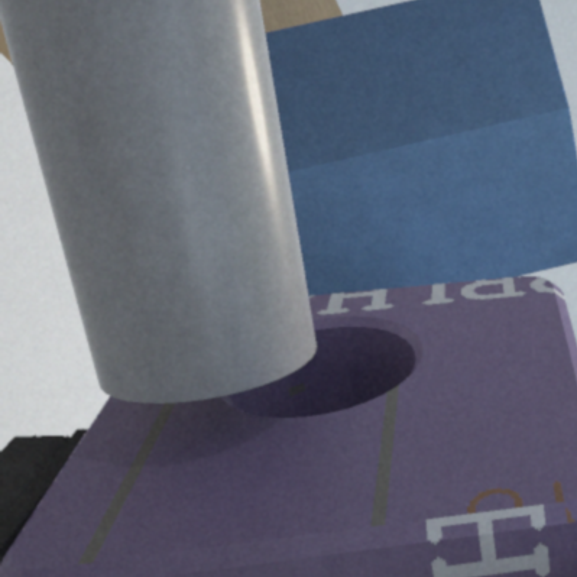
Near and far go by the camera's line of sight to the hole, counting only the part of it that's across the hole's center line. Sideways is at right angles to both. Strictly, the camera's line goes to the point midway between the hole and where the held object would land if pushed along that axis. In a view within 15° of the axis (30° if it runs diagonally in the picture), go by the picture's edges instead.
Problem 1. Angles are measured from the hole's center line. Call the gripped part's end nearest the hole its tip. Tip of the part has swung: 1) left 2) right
1

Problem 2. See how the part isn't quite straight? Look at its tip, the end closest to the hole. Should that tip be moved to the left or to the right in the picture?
Right

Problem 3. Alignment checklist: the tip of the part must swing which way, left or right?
right

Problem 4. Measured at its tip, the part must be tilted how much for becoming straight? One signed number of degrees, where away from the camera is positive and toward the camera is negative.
+7°

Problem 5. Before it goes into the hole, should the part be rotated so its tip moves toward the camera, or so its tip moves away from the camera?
It should be rotated so its tip moves away from the camera.

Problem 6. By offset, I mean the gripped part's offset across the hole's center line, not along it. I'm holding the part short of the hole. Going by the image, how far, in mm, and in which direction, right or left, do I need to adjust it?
10 mm, right

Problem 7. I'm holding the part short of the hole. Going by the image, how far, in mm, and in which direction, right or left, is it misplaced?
10 mm, left

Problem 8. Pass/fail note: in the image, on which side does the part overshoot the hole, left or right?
Left

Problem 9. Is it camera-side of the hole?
Yes.

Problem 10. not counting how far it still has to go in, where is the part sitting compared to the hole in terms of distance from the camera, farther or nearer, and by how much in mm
nearer, 5 mm

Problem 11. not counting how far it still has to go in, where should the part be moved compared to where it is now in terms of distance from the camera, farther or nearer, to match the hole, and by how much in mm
farther, 5 mm
